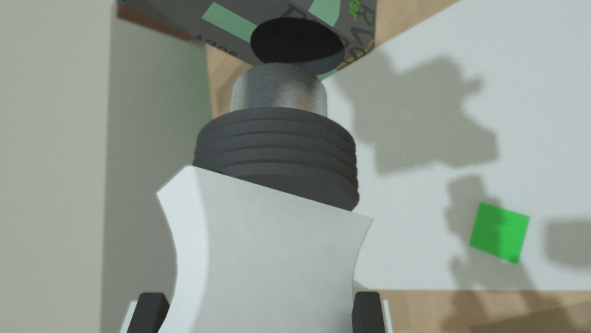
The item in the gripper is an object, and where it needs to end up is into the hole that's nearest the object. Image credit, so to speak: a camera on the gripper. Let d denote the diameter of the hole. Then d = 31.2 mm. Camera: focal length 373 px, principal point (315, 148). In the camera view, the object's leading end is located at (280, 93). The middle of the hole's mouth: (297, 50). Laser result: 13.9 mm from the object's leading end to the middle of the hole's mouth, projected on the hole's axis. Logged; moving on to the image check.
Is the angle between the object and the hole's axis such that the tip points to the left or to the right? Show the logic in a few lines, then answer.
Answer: Tip at (280, 93)
50 mm back along its center line: (273, 245)
If it were straight, that would be at (255, 250)
The difference has a component of 16.6 px to the right
At about 3.73 px/mm, that's 16.6 / 3.73 = 4.5 mm
Its back end leans asin(4.5 / 50) = 5° that way, so its tip points to the left
Answer: left
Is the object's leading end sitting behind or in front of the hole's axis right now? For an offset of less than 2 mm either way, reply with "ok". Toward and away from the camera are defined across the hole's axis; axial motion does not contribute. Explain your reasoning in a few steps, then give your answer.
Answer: Tip at (280, 93), hole at (297, 50)
Gap along the axis ≈ 13.9 mm
Pushed straight in, it lands at (286, 57)
Its miss has a component of 9.6 px away from the viewer
Scale that way ≈ 1.76 px/mm
Offset = 9.6 / 1.76 = 5.5 mm
Answer: behind
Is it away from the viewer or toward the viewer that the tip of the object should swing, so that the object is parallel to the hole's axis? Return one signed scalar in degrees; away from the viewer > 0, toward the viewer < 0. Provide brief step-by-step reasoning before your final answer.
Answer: If it were straight, the object would be seen about 61° from end-on
It's seen about 52° from end-on
Its back end leans 61 - 52 = 9° toward the viewer, so its tip points away from the viewer
Answer: -9
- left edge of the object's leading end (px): (235, 89)
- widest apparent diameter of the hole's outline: 96 px
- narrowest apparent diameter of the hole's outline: 57 px
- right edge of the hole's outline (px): (343, 58)
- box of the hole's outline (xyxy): [250, 17, 344, 76]
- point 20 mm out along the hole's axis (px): (289, 103)
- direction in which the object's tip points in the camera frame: [-0.01, -0.87, 0.50]
